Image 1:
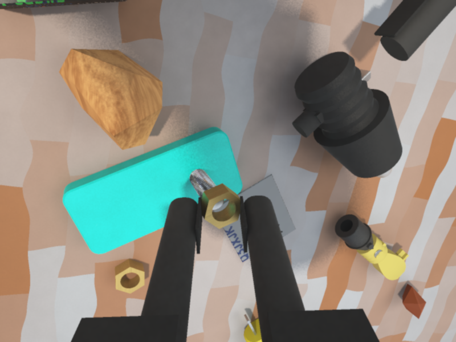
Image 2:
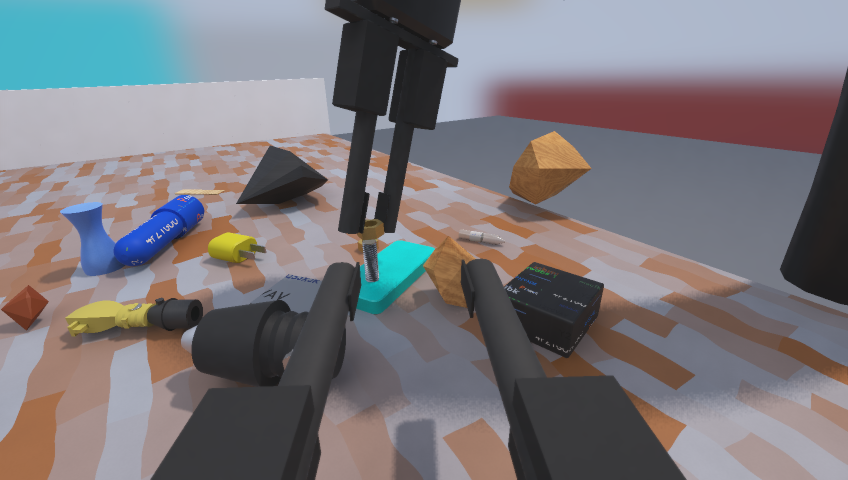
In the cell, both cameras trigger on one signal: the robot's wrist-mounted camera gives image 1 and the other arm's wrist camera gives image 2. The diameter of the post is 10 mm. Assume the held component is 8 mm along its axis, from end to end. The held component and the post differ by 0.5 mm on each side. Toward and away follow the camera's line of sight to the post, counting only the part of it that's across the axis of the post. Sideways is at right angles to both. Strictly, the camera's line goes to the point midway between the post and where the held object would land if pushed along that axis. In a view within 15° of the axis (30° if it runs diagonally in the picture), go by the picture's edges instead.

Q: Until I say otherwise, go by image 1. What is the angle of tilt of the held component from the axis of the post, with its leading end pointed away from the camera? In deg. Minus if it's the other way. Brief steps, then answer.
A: If it were straight, the held component would be seen about 32° from end-on
It's seen about 35° from end-on
Its rear end leans 35 - 32 = 3° further from the camera, so its leading end points nearer to the camera
Final answer: -3
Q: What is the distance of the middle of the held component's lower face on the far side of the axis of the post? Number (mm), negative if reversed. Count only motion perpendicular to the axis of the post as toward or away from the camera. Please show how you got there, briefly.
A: Image 1: leading end at x=217, y=201, post at x=214, y=201
Image 2: leading end at x=371, y=235, post at x=369, y=241
Let g be the gap along the axis, d the offset away from image 1's camera, and s the offset to the right in image 1
s ≈ 1.0 mm
In image 1 it looks 0.9 mm out along the axis: 0.52 g + 0.85 d = 0.9
In image 2 it looks 4.0 mm out along the axis: 0.91 g + 0.17 d - 0.38 s = 4.0
Solving: g = 5.2 mm, d = -2.1 mm
Final answer: -2.1
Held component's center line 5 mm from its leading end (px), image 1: x=221, y=206
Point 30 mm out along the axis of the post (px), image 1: x=237, y=233
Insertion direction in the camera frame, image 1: [-0.33, -0.36, 0.88]
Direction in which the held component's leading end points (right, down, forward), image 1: [-0.35, -0.39, 0.85]
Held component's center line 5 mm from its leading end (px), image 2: x=370, y=228
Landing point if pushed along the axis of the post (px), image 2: x=371, y=242
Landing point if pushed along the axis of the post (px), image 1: x=214, y=196
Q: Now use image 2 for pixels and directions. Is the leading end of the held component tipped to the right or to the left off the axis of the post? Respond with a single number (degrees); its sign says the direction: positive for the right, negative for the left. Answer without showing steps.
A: 3
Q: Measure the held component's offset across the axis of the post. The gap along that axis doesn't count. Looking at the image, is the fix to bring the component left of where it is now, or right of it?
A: The fix is to bring it left.
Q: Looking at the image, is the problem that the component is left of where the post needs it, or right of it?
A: It's right of it.
